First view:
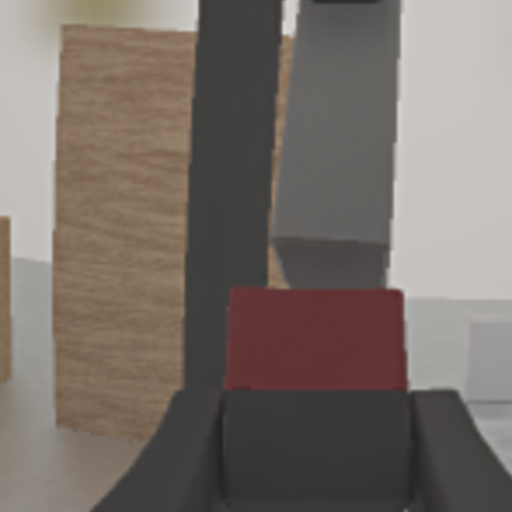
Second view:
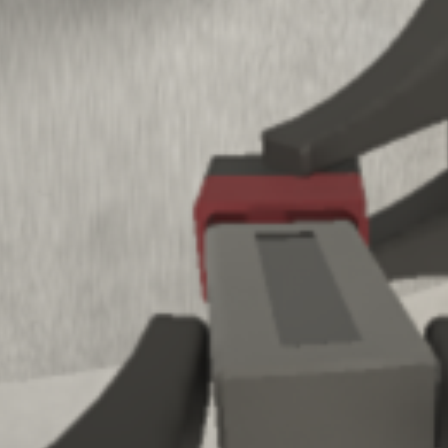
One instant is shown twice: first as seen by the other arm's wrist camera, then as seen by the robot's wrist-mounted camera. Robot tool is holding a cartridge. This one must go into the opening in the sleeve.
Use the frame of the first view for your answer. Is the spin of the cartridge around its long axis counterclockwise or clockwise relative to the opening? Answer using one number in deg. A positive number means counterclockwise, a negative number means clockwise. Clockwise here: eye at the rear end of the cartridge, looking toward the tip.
-3

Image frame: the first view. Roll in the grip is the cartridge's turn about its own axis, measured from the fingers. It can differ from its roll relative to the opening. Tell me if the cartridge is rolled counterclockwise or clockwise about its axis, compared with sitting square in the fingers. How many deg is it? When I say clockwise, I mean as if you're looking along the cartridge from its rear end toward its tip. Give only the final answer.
0 deg

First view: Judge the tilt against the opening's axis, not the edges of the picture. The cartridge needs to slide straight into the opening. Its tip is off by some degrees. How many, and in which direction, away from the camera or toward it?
8 degrees, away from the camera.

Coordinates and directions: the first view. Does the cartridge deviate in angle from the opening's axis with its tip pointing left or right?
left

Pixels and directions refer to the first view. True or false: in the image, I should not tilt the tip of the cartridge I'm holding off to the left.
True

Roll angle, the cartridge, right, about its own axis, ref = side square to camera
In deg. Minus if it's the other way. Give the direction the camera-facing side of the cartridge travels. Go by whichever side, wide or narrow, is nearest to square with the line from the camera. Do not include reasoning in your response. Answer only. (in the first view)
-3
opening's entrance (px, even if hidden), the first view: (316, 330)
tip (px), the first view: (332, 272)
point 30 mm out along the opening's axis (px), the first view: (316, 133)
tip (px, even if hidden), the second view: (281, 264)
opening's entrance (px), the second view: (282, 254)
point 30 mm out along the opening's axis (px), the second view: (276, 350)
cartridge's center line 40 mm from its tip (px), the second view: (320, 391)
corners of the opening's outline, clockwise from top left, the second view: (203, 211), (357, 207), (361, 293), (211, 296)
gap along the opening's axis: 8.1 mm
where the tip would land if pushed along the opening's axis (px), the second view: (283, 243)
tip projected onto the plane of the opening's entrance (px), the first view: (333, 329)
